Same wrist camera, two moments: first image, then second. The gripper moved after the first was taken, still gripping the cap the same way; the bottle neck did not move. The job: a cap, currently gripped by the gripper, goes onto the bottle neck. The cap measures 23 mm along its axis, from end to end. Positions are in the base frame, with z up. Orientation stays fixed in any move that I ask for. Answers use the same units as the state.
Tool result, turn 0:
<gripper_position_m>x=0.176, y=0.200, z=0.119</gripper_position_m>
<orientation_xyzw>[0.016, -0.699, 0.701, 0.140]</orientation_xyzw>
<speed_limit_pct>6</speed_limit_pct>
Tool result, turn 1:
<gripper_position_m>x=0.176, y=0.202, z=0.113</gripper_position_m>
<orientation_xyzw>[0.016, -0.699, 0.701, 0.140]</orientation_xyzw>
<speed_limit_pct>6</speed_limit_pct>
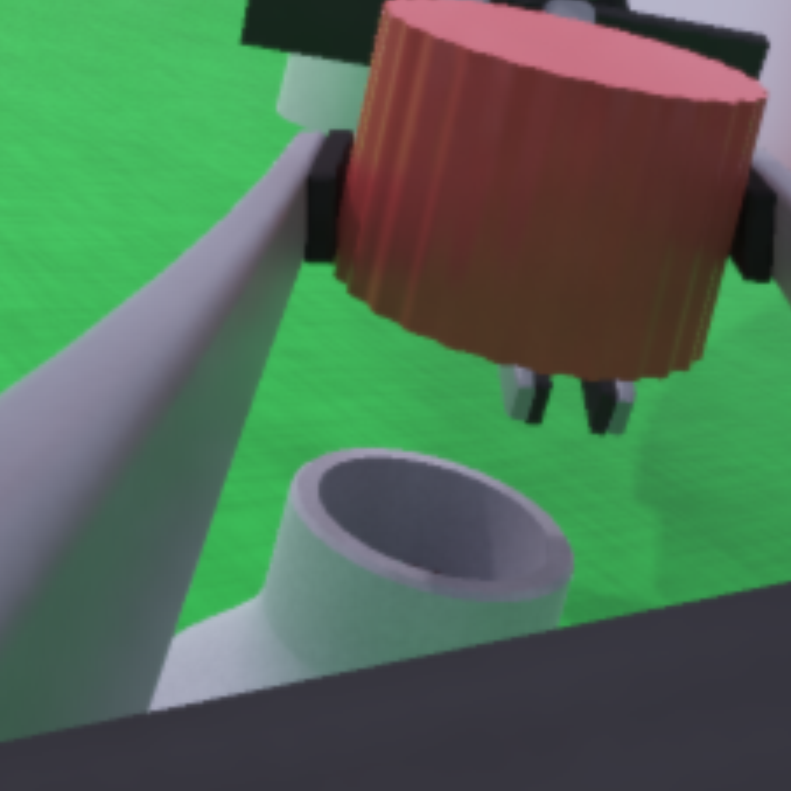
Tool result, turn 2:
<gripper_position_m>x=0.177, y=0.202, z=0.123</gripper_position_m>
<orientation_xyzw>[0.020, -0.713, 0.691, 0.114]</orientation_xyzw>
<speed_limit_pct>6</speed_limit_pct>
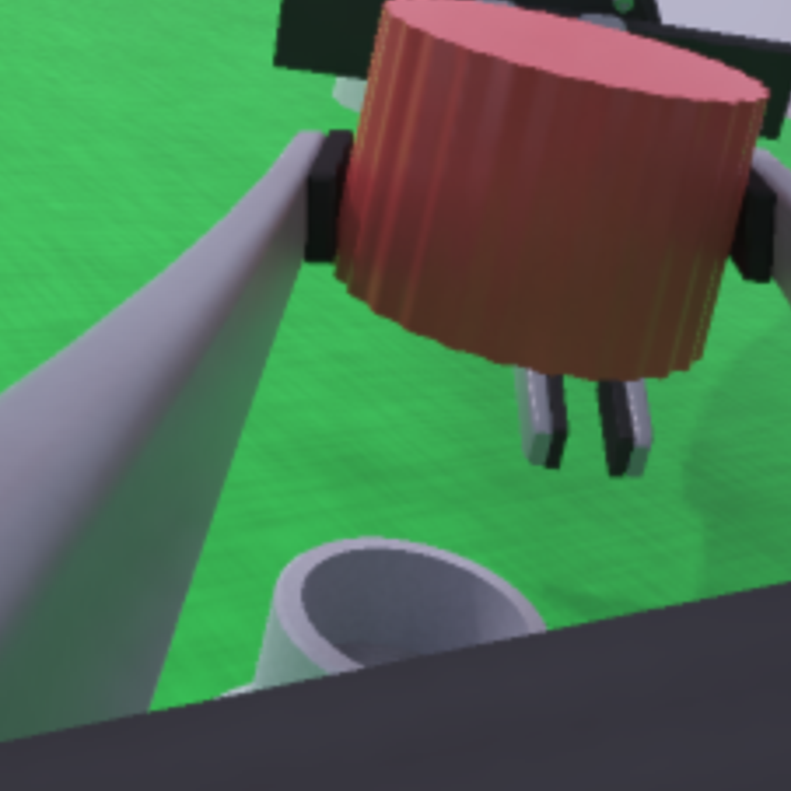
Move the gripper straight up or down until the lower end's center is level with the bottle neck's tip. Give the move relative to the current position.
x=0.000, y=0.000, z=-0.032
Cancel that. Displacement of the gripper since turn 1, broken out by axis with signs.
x=0.001, y=0.000, z=0.010
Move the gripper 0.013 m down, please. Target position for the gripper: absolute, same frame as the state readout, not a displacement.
x=0.177, y=0.202, z=0.110
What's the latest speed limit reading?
6%
